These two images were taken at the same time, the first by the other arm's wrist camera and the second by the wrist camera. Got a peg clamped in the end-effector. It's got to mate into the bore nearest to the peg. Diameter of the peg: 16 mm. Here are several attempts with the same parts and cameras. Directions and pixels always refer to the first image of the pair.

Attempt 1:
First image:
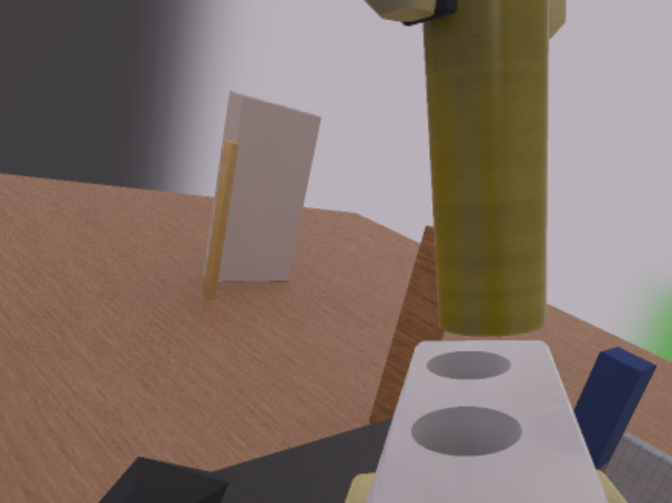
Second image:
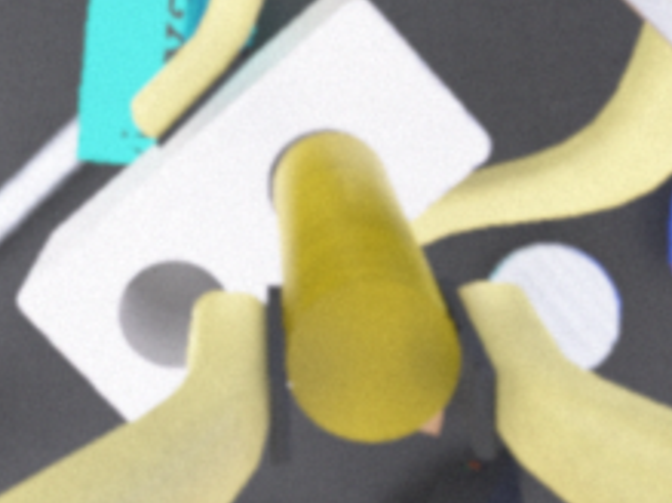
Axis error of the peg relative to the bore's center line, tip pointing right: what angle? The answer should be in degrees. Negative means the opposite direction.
2

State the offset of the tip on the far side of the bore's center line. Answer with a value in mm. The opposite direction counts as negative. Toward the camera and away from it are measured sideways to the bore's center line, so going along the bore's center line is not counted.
-3

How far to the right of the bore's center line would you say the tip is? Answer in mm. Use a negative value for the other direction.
4

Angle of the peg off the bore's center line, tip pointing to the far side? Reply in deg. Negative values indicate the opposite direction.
-1

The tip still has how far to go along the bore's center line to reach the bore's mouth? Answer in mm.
19 mm

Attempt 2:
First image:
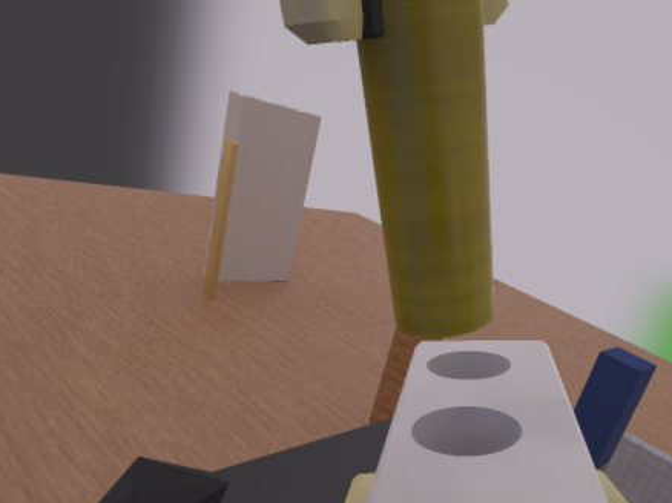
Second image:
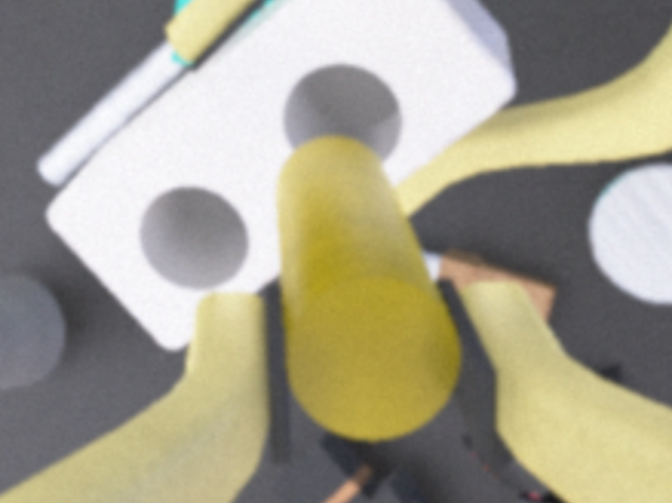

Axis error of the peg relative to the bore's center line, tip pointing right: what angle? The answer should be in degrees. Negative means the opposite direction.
3

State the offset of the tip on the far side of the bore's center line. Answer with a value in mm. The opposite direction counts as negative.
2

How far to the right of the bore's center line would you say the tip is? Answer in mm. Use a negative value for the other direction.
-3

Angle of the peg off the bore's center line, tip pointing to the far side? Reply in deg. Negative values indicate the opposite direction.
11

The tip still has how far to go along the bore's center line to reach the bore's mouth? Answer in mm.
19 mm

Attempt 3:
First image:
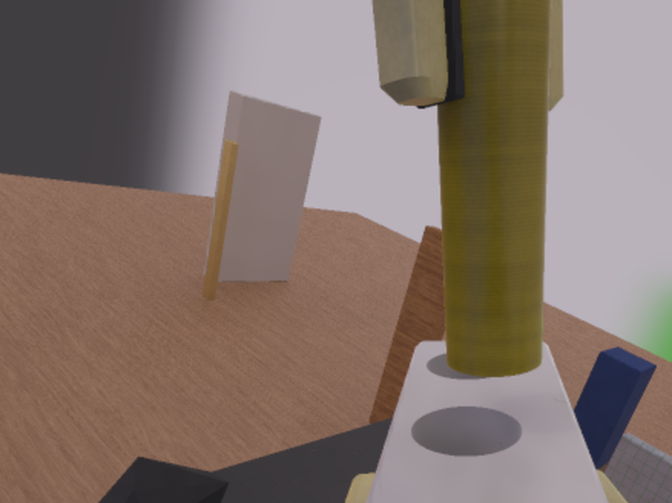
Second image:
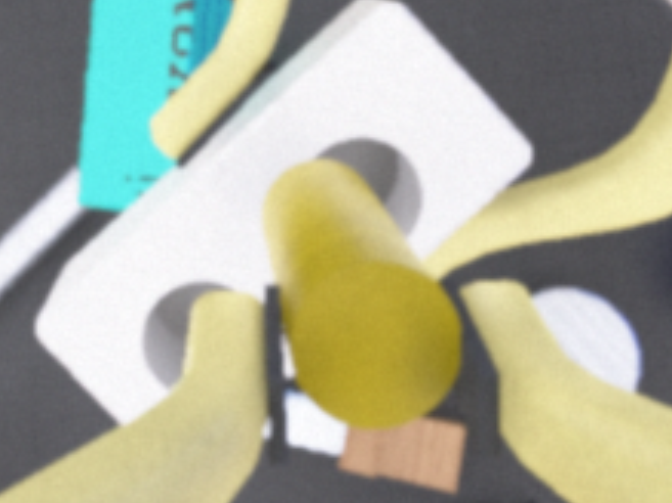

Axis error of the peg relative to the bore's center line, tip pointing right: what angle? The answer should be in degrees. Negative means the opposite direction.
1

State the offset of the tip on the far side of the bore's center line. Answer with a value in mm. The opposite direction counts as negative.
5

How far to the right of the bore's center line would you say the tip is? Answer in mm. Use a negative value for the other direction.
5

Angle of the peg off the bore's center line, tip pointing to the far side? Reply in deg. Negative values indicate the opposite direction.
1

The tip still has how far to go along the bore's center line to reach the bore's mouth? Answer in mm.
10 mm

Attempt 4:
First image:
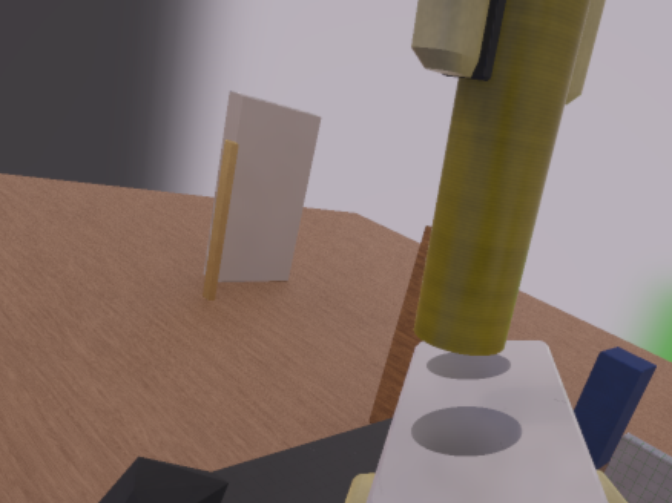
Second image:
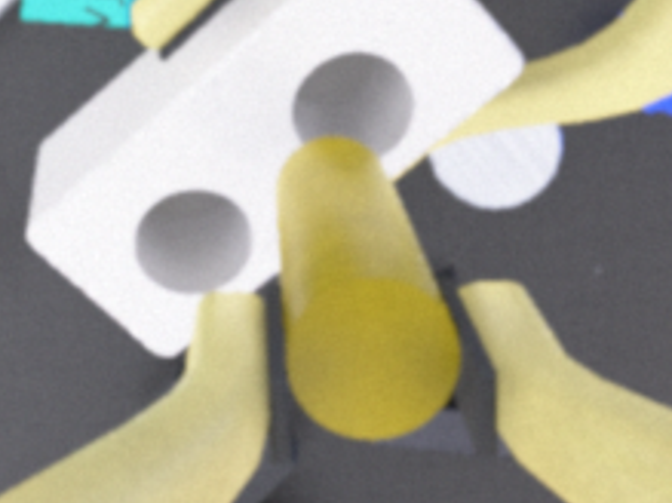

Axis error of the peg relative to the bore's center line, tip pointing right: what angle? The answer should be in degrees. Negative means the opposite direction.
-12

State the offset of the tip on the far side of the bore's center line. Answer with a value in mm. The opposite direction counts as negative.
8

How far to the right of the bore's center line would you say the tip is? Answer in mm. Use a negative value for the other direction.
-1

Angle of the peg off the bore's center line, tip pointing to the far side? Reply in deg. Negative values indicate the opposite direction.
3

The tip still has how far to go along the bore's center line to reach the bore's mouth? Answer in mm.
14 mm
